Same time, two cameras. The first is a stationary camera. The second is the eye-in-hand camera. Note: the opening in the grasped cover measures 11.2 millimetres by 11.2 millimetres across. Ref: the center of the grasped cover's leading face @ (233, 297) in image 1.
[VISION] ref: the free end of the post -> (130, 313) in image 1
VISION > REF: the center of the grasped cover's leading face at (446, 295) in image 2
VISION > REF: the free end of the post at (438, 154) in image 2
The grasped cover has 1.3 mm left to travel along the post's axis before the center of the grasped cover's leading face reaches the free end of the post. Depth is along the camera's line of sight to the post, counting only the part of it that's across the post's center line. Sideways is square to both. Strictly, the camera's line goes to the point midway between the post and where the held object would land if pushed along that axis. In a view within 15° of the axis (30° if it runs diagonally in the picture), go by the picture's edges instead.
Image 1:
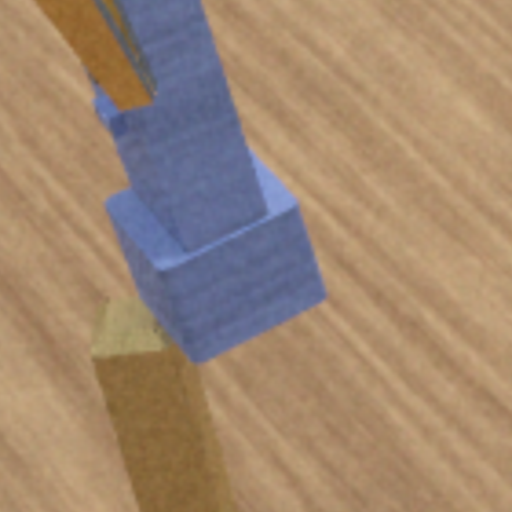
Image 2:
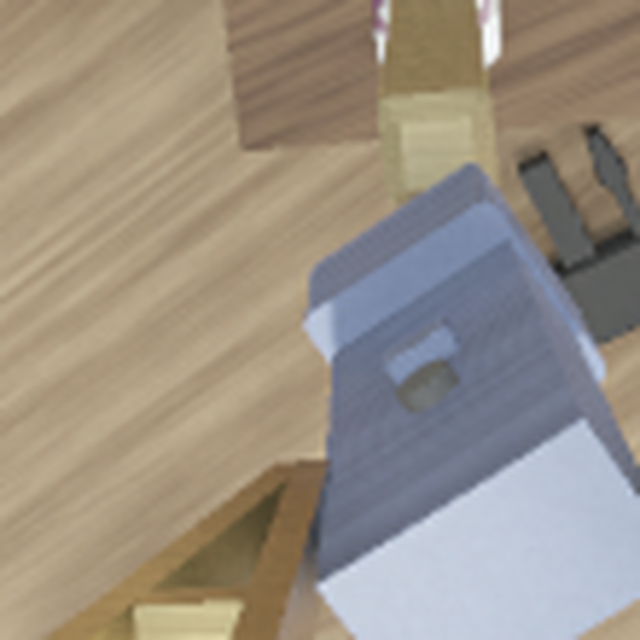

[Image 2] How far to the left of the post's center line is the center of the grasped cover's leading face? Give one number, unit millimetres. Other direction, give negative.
-0.5
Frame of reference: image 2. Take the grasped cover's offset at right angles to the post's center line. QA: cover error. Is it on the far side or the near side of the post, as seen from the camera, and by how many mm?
Far side, 13.2 mm
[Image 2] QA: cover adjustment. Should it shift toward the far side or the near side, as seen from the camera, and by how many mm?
Near side, 13.2 mm
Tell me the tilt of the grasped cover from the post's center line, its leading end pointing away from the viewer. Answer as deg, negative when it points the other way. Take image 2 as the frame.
5
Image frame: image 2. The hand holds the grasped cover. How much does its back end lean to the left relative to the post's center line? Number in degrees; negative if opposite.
-3
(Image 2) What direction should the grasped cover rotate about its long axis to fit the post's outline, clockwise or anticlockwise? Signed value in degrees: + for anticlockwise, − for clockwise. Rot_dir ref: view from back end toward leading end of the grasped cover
-29
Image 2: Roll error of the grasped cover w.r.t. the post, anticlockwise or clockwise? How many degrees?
29 degrees anticlockwise
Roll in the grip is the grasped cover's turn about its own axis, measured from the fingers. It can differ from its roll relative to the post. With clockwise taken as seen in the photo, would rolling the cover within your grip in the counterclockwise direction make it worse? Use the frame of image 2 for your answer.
Yes
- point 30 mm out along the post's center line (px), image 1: (76, 132)
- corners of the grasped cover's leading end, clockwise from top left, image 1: (136, 295), (269, 229), (332, 299), (196, 368)
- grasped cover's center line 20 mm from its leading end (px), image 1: (190, 174)
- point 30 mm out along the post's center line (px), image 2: (439, 268)
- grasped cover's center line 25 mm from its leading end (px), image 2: (464, 386)
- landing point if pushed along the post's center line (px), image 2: (446, 290)
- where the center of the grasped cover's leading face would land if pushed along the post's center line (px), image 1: (235, 304)
